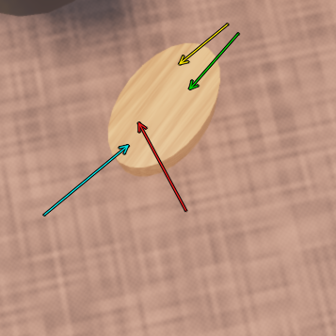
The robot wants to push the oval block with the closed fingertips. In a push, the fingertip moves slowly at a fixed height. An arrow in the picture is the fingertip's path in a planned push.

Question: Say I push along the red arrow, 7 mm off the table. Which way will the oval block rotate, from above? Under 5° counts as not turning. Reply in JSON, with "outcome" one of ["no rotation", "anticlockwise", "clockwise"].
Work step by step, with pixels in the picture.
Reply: The push goes from [185, 210] to [139, 123].
In the picture, it goes mostly up.
The center of mass is at [165, 111]. Projected to the push's height, it's at [166, 115].
The push's line passes left of the center of mass.
Pushing up, left of the center of mass, turns it clockwise.
Answer: {"outcome": "clockwise"}
